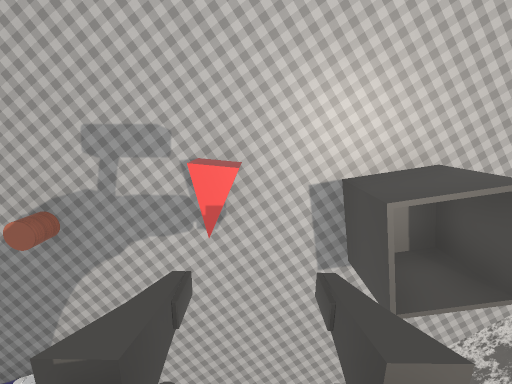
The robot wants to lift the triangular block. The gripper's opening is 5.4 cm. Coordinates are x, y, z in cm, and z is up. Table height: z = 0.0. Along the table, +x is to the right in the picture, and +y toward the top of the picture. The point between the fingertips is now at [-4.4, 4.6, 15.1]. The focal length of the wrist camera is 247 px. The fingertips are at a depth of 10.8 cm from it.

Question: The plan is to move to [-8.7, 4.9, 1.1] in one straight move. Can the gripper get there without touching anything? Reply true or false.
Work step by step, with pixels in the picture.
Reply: Path of the gripper's tip: [253, 283] to [211, 195]
Height above the table: 15.1 cm to 1.1 cm
Nothing is in the way.
Answer: true

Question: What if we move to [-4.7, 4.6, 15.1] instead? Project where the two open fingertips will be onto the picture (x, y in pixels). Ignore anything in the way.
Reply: [183, 282] and [307, 284]

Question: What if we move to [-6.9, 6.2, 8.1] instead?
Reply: [180, 202] and [257, 203]

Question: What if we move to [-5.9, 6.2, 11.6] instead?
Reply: [178, 219] and [274, 220]

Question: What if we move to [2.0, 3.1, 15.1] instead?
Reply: [335, 310] and [454, 312]
